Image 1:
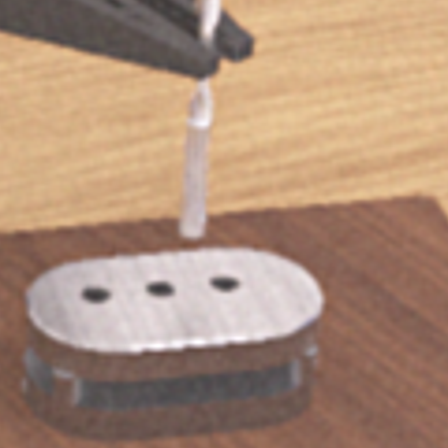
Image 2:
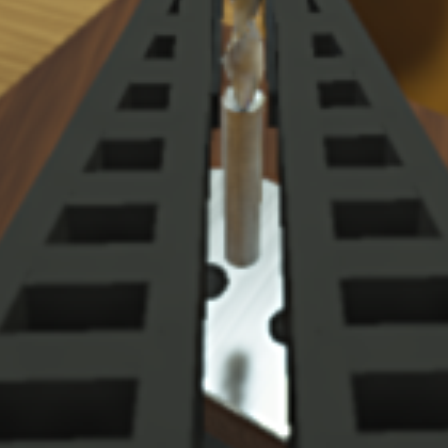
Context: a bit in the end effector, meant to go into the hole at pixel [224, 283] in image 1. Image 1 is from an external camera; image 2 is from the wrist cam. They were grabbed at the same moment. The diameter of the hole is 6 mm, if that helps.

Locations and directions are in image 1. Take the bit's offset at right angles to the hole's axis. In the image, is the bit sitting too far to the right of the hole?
No

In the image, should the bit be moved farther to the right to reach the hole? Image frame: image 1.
Yes
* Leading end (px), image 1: [191, 233]
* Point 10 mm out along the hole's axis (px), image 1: [227, 240]
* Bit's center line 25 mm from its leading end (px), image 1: [199, 122]
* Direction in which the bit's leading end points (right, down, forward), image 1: [0.05, 0.87, 0.49]
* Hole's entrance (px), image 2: [206, 281]
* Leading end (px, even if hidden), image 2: [242, 255]
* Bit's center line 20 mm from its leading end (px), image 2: [242, 134]
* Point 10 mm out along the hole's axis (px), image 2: [205, 228]
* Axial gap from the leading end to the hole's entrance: 11.2 mm
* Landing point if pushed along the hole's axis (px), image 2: [241, 316]
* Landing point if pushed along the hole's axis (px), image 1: [188, 281]
